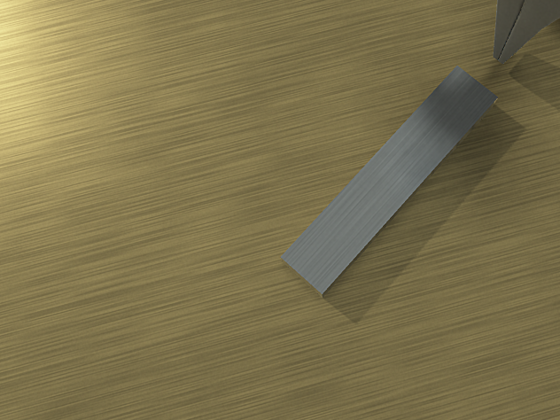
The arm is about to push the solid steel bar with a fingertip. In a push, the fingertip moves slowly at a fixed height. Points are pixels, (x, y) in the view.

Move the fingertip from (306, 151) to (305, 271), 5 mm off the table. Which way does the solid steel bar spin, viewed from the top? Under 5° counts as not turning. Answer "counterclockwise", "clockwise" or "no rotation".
counterclockwise
